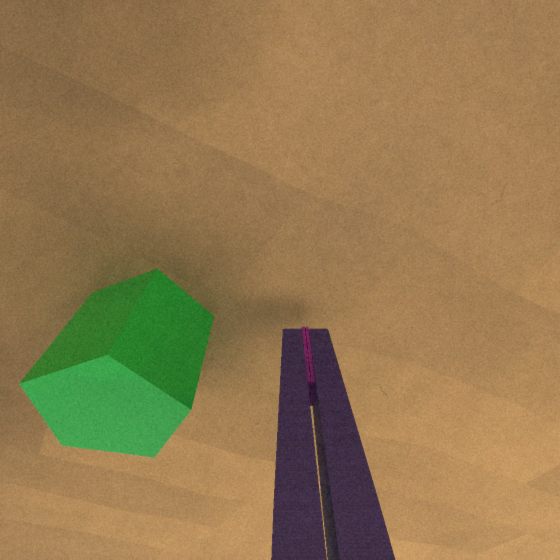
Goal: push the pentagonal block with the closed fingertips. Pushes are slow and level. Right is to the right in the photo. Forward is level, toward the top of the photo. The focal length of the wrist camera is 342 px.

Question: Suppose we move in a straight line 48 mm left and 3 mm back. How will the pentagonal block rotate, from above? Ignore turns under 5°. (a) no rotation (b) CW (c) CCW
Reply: a
